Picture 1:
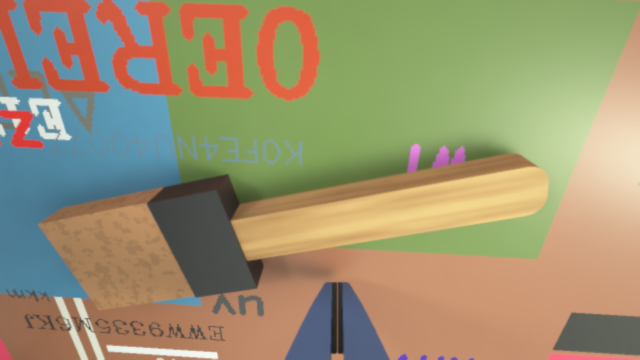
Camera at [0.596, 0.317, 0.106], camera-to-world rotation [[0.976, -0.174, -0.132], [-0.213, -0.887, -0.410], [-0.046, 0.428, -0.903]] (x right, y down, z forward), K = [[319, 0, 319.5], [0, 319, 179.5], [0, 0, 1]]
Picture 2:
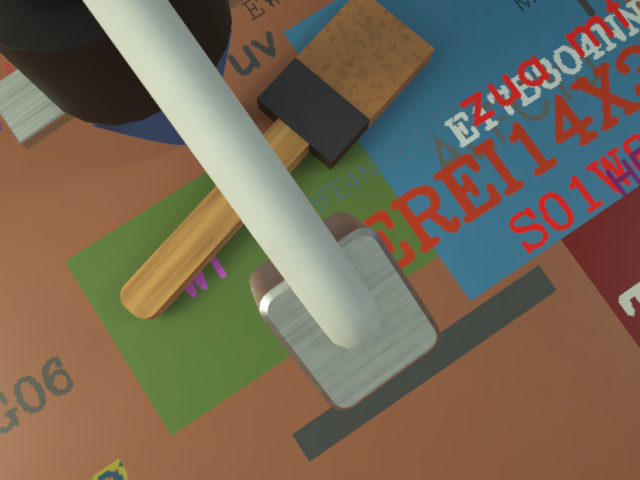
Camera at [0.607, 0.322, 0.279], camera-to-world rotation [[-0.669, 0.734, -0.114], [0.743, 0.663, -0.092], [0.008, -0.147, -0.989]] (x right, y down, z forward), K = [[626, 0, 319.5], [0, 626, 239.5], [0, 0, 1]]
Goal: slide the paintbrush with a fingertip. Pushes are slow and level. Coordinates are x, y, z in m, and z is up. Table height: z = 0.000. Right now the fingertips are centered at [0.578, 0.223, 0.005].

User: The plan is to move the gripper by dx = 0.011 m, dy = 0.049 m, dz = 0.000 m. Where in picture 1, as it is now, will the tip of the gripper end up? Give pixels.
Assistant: [341, 173]

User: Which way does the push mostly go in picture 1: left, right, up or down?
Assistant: up

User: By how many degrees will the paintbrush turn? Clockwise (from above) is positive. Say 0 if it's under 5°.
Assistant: -19
